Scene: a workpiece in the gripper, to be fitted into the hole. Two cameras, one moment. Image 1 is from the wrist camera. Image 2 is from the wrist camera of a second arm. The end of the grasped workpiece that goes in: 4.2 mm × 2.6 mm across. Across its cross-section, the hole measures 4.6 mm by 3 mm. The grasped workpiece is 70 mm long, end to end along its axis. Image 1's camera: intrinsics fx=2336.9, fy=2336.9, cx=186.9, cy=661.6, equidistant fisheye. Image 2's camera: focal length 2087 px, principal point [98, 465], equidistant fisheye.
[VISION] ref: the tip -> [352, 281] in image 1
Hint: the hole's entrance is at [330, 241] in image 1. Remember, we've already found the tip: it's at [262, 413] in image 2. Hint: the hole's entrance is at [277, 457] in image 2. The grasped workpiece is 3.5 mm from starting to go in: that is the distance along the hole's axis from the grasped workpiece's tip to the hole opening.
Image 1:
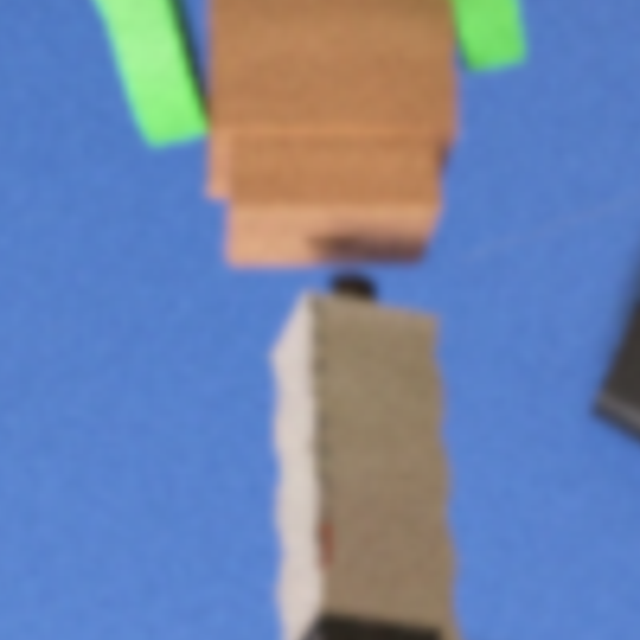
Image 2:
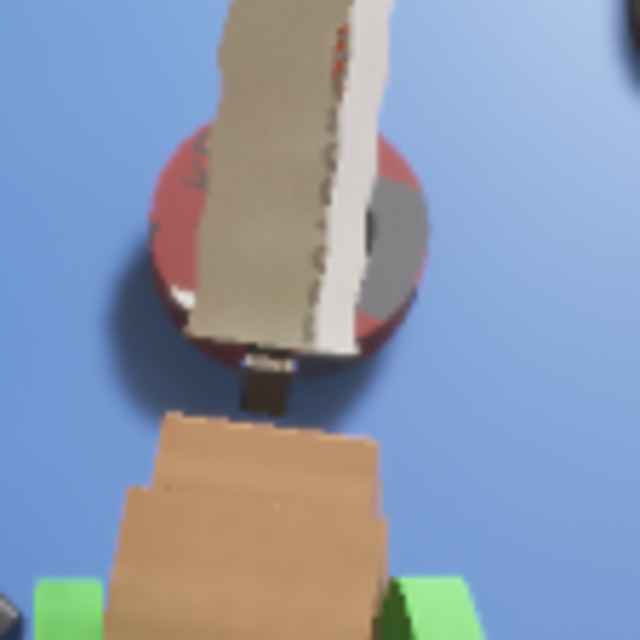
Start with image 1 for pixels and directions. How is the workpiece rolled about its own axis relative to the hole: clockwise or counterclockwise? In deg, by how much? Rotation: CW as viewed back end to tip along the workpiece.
Unclear from this view: probably between 36° clockwise and 23° counterclockwise. I'd look again from closer, or from another side.
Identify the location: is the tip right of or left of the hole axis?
Right
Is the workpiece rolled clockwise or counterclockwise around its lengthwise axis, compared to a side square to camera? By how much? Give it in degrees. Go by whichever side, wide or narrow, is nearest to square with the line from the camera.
Hard to tell from this view: somewhere between 51° clockwise and 8° counterclockwise. A closer look or another angle would help.
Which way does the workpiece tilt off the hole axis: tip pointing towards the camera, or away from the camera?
Away
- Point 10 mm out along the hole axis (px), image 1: [333, 356]
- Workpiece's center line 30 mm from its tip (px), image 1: [367, 588]
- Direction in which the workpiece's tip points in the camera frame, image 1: [0.00, -0.87, 0.50]
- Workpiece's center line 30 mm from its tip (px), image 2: [305, 47]
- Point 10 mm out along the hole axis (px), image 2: [295, 342]
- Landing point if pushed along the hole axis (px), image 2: [256, 454]
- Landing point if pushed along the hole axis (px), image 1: [351, 240]
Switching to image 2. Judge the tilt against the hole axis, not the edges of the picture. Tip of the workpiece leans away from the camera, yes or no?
Yes
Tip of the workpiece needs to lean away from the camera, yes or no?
No
